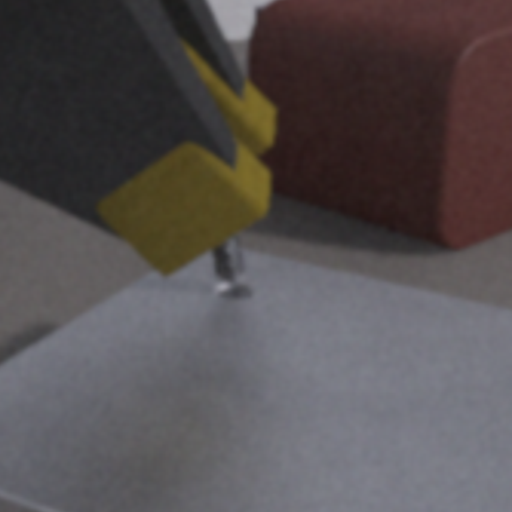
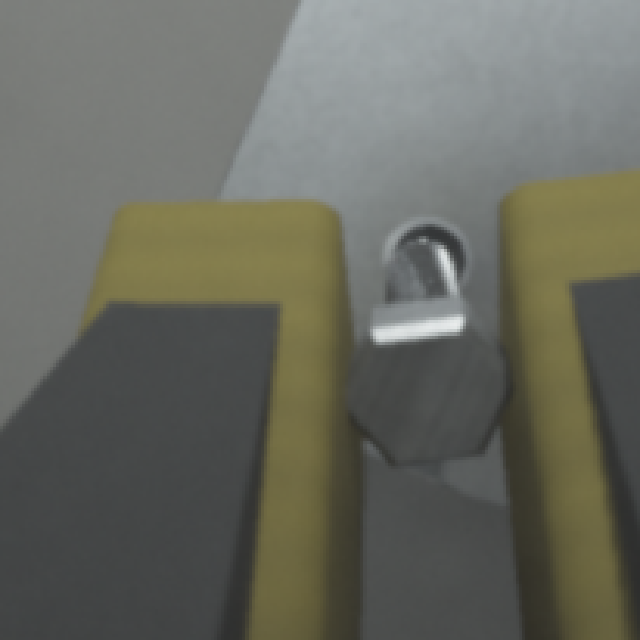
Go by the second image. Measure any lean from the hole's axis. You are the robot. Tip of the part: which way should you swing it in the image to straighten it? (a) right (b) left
a

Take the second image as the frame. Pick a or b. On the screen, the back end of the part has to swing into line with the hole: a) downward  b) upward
b

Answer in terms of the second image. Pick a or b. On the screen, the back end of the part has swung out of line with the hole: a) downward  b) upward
a

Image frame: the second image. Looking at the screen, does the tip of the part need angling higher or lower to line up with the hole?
Lower
